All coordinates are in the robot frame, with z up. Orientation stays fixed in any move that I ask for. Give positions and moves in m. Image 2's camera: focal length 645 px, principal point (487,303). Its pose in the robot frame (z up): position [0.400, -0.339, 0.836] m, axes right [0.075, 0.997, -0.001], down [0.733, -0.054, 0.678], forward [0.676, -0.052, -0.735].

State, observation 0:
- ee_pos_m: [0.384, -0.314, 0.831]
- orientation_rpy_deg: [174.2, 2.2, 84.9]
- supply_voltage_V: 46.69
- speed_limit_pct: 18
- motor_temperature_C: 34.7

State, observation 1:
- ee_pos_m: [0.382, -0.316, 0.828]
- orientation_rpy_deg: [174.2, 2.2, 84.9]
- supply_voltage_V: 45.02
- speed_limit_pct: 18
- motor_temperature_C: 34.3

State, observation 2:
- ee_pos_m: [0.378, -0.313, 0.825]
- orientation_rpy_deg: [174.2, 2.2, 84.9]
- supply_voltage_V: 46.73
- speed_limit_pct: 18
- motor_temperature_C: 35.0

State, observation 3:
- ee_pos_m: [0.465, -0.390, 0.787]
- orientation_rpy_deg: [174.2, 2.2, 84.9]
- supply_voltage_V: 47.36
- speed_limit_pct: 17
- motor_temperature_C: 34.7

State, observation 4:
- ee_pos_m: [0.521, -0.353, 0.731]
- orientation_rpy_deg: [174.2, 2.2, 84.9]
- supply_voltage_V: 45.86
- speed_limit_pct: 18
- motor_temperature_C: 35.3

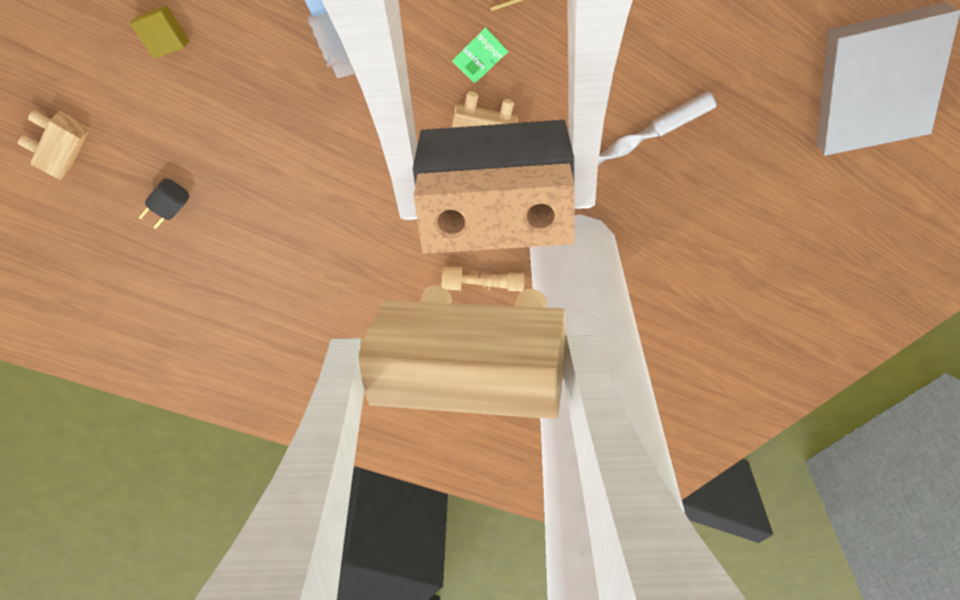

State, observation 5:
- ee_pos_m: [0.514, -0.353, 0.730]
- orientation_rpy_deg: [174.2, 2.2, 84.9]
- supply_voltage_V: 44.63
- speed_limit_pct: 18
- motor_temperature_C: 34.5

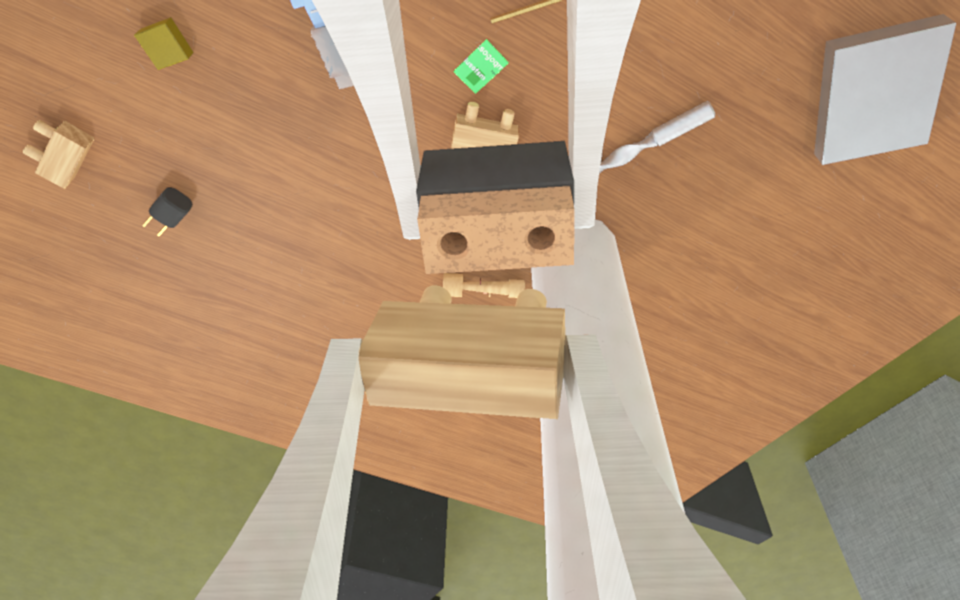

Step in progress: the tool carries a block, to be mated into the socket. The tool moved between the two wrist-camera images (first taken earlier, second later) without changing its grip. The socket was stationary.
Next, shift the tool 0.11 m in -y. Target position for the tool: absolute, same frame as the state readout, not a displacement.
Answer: [0.514, -0.463, 0.730]
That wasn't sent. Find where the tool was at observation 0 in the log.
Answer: [0.384, -0.314, 0.831]
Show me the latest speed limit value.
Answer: 18%
